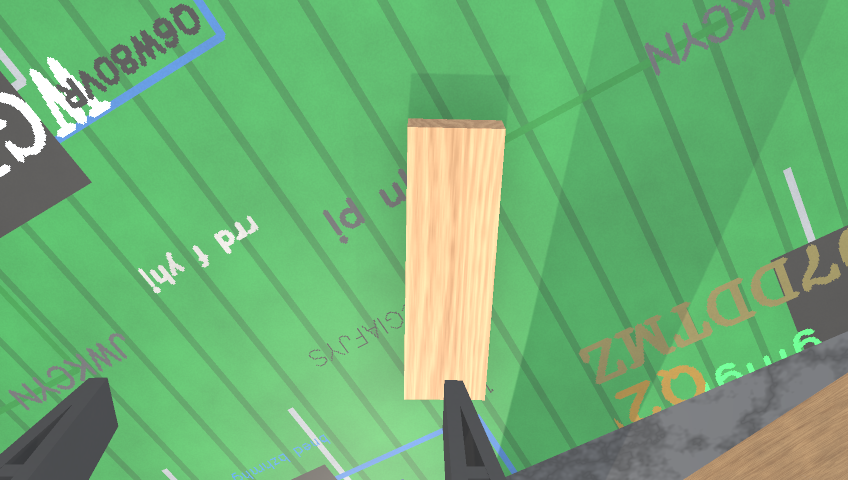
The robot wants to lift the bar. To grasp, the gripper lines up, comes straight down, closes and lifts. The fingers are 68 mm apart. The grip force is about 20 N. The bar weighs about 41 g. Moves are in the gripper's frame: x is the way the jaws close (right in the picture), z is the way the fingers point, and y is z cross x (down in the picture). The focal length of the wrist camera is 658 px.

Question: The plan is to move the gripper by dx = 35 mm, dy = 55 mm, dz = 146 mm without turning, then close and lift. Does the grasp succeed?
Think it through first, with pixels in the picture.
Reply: Open fingertips: (352, 291) and (505, 293)
Their height above the table: 9 mm
Way in: clear.
The fingers overlap it by 4 mm from their tips.
Width at the pads: 38 mm
Once gripped, the pads press on it head-on.
Weight: about 41 g
Center of mass: (449, 269), 10 mm horizontally from the middle of where it's gripped
The pads can hold that.
Answer: Yes.

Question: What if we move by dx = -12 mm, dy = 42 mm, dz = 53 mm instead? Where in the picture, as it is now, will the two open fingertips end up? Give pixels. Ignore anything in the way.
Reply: (171, 401) and (394, 403)

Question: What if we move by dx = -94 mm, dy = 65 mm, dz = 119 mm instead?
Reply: (32, 343) and (199, 344)

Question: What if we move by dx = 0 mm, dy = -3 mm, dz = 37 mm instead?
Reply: (172, 298) and (438, 300)
